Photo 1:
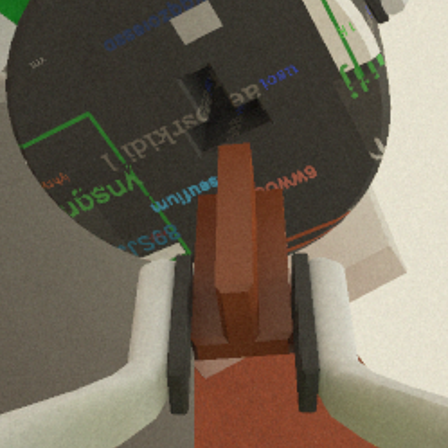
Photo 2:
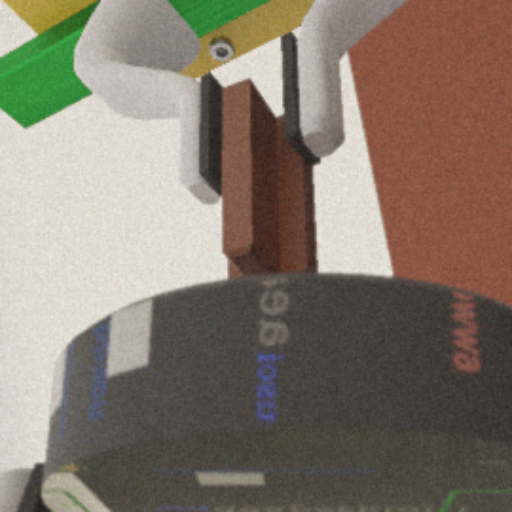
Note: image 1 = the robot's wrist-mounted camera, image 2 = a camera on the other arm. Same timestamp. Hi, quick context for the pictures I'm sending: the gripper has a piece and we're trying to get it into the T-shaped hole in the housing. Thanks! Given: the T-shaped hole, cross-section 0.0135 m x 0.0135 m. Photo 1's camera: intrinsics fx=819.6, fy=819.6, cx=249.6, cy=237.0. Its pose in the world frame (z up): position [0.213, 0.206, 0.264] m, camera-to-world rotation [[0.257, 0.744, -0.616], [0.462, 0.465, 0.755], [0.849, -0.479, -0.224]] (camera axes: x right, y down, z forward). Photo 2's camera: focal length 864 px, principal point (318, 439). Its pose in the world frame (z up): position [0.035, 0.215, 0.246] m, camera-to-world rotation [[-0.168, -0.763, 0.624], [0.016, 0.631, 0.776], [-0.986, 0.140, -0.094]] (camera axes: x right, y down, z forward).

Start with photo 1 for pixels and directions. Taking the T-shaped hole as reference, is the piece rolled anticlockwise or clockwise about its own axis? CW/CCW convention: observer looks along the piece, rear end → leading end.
Clockwise
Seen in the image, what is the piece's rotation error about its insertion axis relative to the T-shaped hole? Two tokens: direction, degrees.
clockwise 24
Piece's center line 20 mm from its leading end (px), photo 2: (257, 163)
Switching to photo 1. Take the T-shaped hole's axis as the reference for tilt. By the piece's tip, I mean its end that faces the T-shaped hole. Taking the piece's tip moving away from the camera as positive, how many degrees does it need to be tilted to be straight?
3°
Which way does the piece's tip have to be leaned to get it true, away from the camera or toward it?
Away
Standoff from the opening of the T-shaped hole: 18.3 mm
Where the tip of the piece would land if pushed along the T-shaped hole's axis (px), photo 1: (247, 119)
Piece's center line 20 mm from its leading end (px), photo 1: (239, 266)
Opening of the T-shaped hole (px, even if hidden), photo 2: (282, 387)
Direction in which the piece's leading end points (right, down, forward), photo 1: [-0.01, -0.64, 0.76]
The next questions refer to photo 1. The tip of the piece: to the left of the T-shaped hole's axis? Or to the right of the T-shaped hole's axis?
Right
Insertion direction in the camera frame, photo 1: [0.07, -0.59, 0.80]
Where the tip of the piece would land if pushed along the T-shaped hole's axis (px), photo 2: (256, 399)
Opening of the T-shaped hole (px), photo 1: (215, 107)
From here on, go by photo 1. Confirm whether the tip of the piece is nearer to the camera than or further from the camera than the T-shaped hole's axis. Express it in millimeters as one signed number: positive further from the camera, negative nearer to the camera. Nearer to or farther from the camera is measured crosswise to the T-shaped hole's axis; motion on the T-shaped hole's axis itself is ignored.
1.1
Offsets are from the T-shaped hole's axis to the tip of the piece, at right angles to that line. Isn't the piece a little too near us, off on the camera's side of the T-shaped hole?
No
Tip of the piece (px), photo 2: (259, 276)
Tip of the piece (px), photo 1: (238, 177)
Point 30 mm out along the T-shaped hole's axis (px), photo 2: (285, 185)
